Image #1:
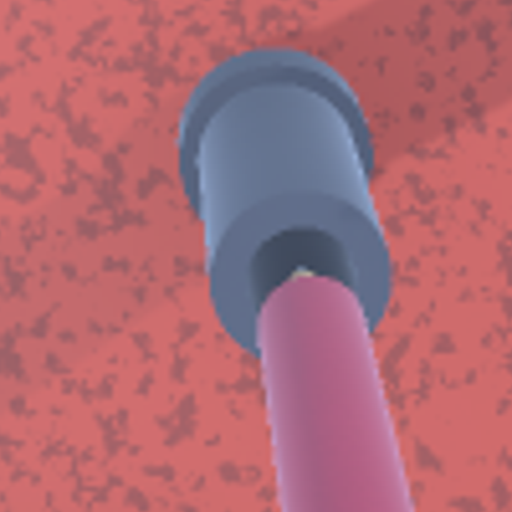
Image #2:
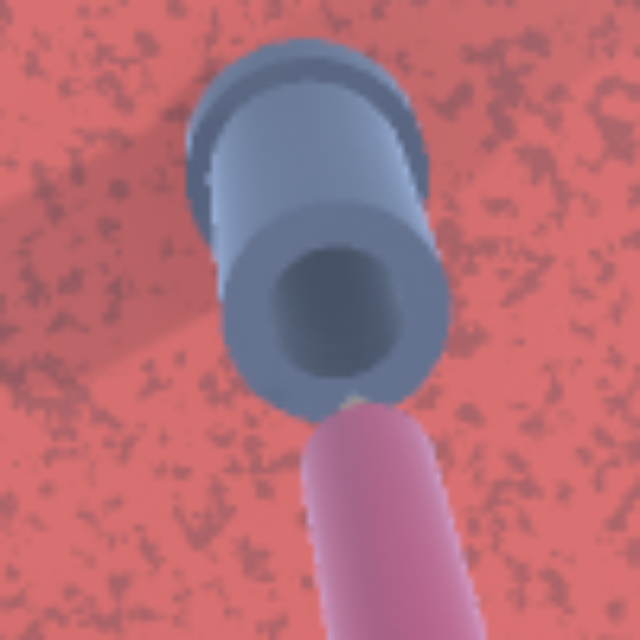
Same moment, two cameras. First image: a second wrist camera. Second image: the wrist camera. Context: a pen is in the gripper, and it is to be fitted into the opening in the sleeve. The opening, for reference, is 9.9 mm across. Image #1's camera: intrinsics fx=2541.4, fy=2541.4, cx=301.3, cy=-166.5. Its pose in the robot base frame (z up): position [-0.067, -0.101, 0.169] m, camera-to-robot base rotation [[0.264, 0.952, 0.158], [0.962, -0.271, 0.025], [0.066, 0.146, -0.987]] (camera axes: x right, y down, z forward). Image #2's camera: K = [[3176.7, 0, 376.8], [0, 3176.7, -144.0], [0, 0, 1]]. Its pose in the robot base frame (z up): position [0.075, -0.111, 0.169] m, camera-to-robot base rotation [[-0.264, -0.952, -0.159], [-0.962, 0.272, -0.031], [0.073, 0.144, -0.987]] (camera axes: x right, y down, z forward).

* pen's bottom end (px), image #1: [300, 271]
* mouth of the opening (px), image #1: [301, 279]
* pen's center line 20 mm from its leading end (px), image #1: [316, 351]
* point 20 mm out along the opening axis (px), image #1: [317, 356]
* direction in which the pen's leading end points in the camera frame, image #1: [-0.06, -0.15, 0.99]
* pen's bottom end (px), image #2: [352, 399]
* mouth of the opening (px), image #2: [336, 312]
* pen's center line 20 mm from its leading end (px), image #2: [374, 498]
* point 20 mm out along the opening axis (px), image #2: [354, 399]
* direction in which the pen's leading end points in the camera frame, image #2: [-0.08, -0.14, 0.99]
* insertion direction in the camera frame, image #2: [-0.07, -0.14, 0.99]
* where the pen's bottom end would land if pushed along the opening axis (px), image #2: [344, 361]
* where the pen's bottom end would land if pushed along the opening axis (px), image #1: [294, 241]

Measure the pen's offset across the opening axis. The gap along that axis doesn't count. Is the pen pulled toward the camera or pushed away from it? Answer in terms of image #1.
pulled

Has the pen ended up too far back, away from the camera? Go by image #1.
No

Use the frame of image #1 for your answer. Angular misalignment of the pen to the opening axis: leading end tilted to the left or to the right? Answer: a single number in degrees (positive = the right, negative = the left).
0
